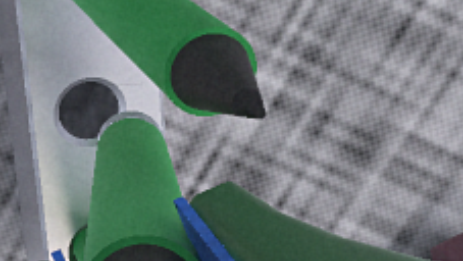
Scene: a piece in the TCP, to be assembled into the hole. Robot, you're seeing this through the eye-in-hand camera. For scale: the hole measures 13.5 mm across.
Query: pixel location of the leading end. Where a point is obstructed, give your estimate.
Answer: (130, 142)
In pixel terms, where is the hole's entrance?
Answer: (90, 112)
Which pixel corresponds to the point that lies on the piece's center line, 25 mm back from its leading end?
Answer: (132, 161)
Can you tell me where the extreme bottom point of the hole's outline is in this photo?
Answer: (87, 141)
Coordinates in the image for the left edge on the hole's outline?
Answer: (59, 112)
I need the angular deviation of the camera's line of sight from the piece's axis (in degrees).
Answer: 8 deg
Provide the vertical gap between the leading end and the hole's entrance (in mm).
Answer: 28.5 mm
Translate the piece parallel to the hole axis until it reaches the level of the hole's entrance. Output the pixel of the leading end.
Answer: (98, 100)
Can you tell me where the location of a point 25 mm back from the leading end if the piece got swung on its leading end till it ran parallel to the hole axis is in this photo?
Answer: (165, 187)
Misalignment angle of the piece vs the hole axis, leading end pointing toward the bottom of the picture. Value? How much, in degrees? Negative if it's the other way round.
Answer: 10
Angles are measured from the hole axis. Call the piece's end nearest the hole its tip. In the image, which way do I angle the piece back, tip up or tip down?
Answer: Tip up
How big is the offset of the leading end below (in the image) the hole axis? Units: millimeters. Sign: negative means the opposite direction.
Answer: -2.7
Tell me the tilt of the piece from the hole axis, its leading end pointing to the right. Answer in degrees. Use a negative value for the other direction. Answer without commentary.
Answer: 14
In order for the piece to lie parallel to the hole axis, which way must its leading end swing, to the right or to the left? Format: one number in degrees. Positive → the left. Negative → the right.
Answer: 14
